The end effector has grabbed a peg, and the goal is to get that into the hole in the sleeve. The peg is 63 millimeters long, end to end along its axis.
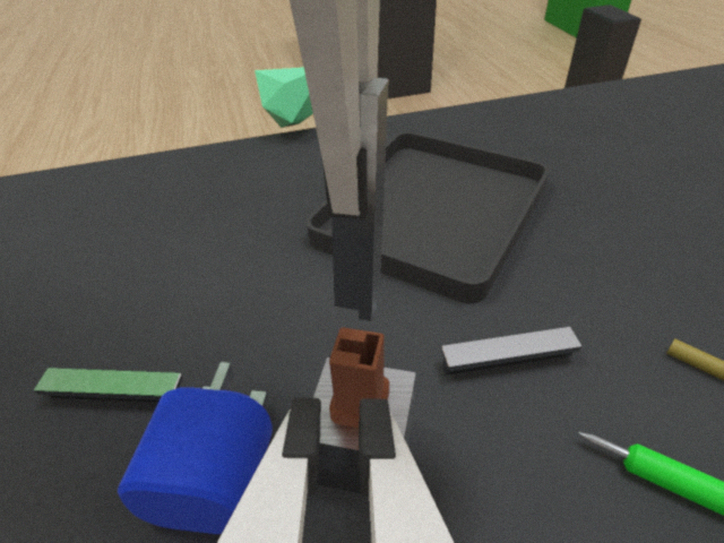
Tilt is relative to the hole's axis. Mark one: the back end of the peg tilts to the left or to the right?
right
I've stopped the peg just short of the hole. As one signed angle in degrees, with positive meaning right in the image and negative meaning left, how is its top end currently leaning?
3°
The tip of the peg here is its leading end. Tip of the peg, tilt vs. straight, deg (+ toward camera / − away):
6°
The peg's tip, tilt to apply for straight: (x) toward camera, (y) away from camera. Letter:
y
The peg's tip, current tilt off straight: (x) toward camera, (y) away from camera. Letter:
x
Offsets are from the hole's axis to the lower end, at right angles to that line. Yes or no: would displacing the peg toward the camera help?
No
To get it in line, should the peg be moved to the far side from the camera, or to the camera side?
To the far side from the camera, 2.2 mm.
